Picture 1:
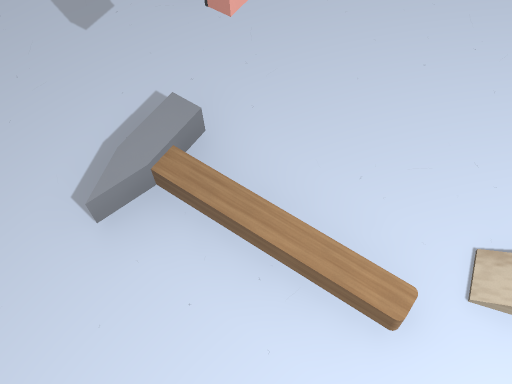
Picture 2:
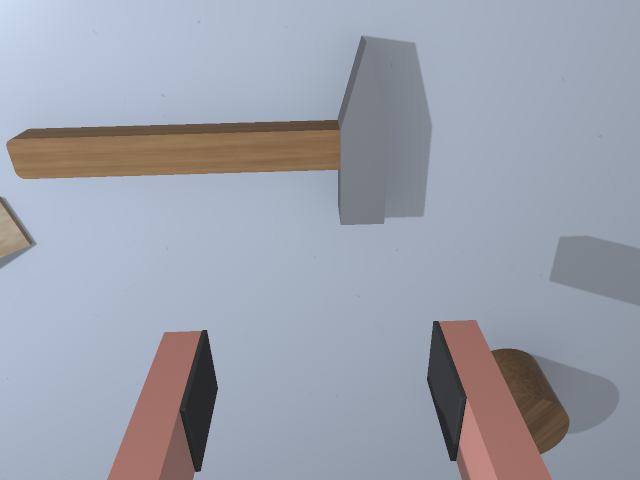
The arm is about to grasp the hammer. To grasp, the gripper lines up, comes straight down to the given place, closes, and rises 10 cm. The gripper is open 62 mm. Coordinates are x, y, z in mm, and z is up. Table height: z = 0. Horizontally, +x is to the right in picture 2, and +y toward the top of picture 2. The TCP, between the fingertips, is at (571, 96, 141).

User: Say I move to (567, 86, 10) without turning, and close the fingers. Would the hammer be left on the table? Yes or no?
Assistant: Yes

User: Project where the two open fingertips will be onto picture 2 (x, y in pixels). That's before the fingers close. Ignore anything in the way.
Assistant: (248, 199) and (365, 194)
